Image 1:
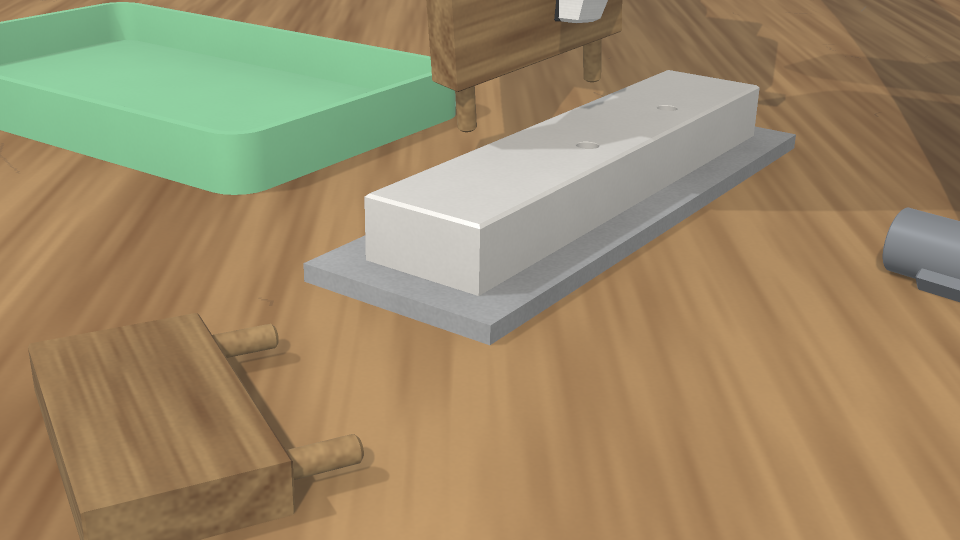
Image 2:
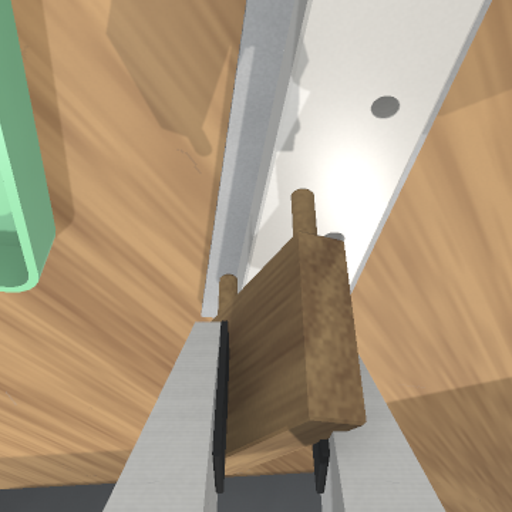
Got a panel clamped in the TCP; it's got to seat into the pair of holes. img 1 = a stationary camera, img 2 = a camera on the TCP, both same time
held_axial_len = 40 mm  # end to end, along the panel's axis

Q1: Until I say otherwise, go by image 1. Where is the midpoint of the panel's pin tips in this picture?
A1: (532, 103)
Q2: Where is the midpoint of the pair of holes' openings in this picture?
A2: (629, 125)
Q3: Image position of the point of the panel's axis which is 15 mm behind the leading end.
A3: (530, 42)
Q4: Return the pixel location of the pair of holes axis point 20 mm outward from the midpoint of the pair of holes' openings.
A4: (635, 42)
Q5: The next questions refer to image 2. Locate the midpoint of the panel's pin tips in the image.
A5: (260, 240)
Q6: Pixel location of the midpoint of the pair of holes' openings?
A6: (356, 181)
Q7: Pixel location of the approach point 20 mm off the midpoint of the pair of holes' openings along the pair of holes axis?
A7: (373, 261)
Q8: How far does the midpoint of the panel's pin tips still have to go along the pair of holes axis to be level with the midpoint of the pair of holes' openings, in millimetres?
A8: 6 mm
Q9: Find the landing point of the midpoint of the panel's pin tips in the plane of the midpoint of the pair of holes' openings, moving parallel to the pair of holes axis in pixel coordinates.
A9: (260, 220)
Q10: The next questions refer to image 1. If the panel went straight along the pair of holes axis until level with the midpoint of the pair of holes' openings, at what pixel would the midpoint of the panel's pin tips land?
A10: (531, 126)
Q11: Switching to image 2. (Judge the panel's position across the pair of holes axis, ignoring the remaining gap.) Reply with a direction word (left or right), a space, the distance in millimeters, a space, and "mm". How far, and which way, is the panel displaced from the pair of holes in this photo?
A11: left 22 mm
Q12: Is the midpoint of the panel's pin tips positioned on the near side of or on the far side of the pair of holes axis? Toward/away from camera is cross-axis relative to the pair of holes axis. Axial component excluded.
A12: Far side
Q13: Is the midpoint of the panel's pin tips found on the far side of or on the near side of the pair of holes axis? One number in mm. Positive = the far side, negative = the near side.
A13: 10
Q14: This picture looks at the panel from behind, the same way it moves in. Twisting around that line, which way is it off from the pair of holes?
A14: Clockwise.
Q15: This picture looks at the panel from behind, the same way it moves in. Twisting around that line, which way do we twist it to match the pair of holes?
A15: Counterclockwise.
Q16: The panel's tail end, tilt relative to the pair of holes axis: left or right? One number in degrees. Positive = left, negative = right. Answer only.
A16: 1.2
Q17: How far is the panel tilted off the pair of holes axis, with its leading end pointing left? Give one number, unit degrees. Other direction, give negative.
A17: -1.2
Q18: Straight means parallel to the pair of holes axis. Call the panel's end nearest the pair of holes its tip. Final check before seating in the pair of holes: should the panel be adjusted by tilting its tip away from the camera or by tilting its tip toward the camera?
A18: It should be adjusted by tilting its tip 8.7° away from the camera.
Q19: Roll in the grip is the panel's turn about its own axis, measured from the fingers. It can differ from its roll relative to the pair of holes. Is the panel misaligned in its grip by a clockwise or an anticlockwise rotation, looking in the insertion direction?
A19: Clockwise
